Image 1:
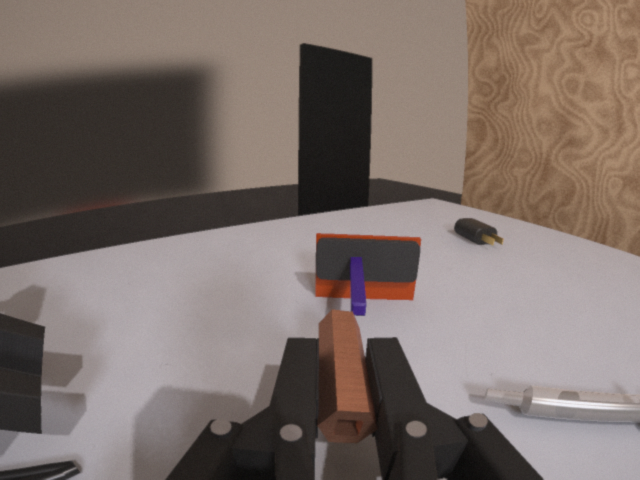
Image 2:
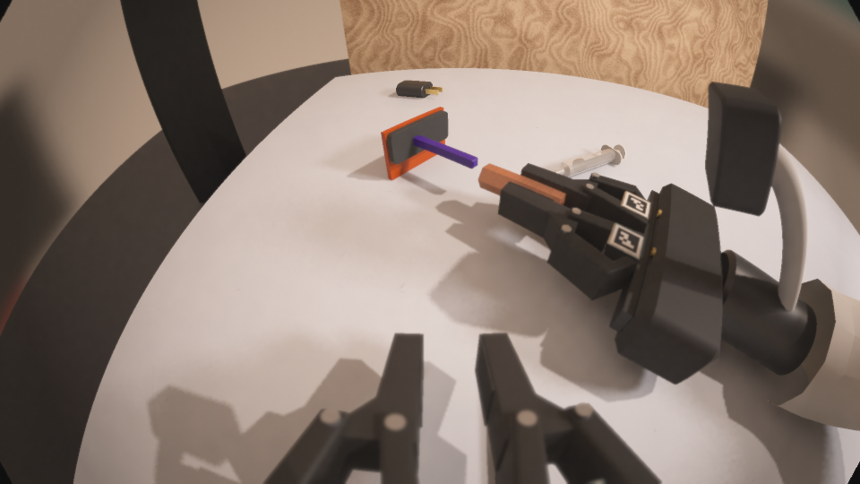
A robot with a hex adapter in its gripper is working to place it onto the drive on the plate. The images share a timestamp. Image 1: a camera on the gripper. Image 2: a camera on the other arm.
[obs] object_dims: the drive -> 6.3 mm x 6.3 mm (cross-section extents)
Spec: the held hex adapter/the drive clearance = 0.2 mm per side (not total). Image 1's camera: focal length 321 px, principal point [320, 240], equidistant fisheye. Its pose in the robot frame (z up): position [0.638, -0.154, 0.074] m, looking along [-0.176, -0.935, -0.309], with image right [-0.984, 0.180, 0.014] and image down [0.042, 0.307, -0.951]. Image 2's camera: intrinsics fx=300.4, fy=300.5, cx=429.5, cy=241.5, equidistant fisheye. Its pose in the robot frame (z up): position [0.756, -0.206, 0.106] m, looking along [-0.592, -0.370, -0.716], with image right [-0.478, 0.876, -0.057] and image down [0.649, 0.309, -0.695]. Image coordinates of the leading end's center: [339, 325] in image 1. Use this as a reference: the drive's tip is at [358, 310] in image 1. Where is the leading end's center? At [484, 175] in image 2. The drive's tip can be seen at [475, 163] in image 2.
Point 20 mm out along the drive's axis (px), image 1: [359, 338]
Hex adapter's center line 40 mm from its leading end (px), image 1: [346, 402]
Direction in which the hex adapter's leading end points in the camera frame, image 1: [0.00, -0.32, 0.95]
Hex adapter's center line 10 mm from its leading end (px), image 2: [498, 181]
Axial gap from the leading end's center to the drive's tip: 12.2 mm
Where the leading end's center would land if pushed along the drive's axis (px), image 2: [468, 168]
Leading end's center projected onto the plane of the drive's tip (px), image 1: [340, 309]
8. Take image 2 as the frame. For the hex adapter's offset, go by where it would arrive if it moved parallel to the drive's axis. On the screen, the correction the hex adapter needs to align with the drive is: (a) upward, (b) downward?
(a) upward
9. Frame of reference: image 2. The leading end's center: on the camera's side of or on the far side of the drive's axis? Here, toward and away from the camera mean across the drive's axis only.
Camera's side
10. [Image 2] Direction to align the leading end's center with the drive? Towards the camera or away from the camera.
Away
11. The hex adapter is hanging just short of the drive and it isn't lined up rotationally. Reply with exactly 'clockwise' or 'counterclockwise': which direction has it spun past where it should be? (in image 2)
clockwise
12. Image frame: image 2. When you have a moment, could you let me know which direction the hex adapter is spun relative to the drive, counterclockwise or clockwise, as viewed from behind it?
Clockwise
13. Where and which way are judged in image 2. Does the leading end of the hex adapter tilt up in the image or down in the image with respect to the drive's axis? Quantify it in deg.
Down, 3 deg
